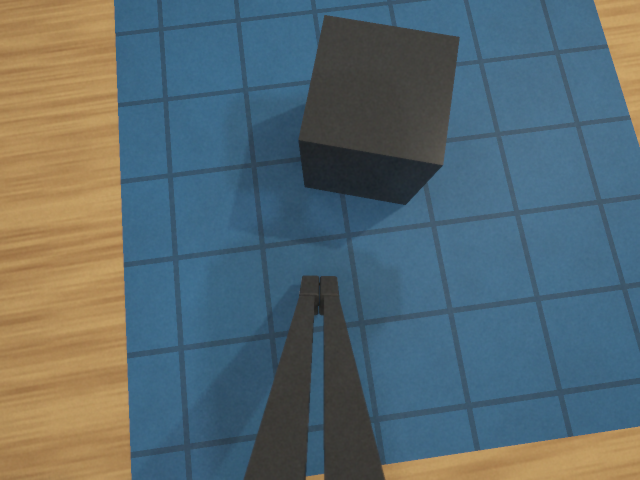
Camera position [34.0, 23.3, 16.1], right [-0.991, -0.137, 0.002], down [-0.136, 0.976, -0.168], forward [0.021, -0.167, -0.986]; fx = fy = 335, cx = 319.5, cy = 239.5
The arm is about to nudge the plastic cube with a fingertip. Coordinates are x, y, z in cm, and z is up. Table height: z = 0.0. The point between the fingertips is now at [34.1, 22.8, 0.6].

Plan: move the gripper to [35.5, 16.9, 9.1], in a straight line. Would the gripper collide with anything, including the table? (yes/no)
no
